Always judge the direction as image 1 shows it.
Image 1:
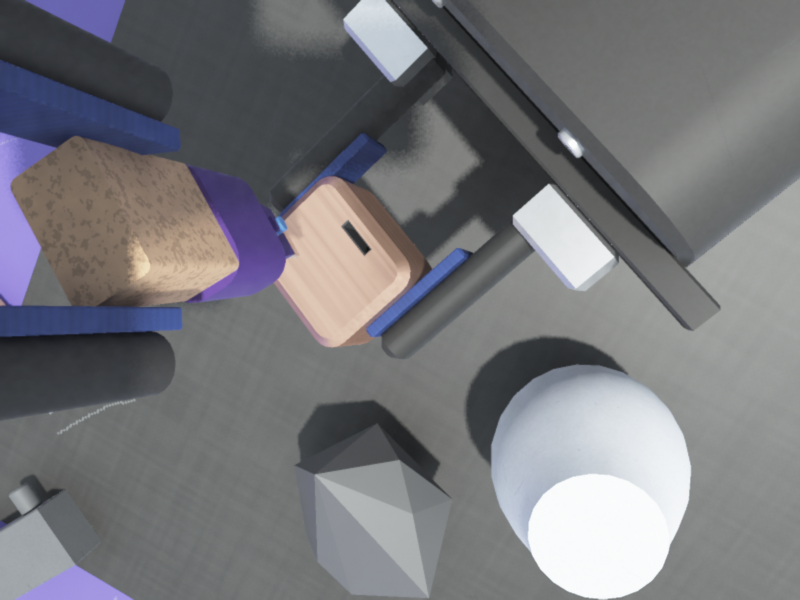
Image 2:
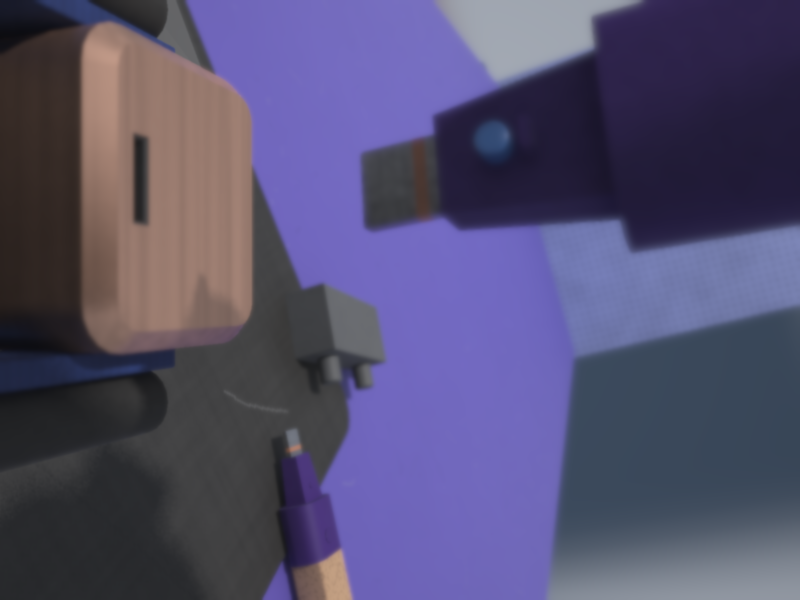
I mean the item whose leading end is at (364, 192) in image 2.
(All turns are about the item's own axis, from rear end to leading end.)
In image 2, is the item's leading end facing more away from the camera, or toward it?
away
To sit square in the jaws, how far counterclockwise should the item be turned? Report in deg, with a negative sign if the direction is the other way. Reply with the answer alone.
-28
